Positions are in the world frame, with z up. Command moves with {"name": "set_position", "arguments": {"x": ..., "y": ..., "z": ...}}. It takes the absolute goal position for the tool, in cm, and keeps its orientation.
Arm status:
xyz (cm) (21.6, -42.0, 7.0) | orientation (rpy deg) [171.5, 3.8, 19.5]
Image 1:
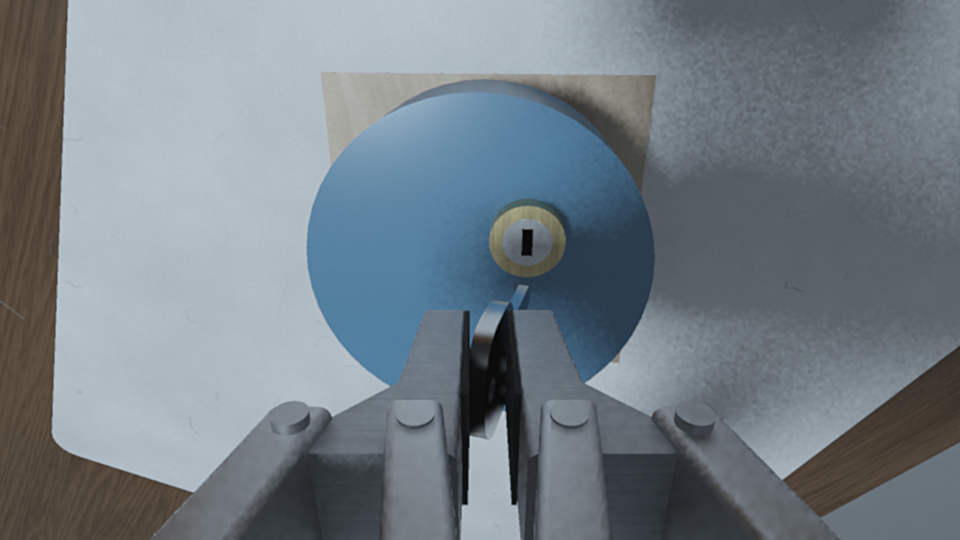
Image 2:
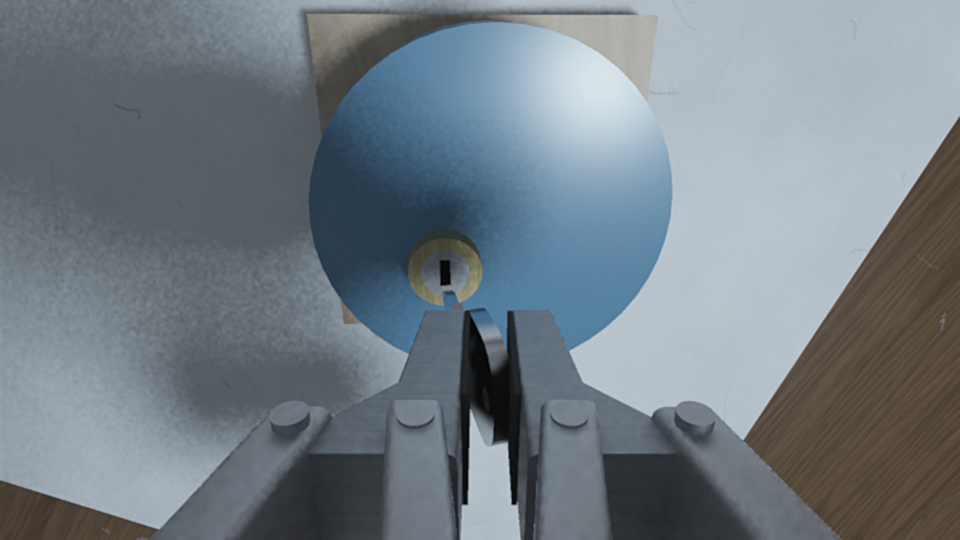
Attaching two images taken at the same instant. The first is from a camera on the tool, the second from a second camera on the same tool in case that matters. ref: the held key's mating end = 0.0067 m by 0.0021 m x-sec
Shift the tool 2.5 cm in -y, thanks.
{"name": "set_position", "arguments": {"x": 21.6, "y": -44.5, "z": 7.0}}
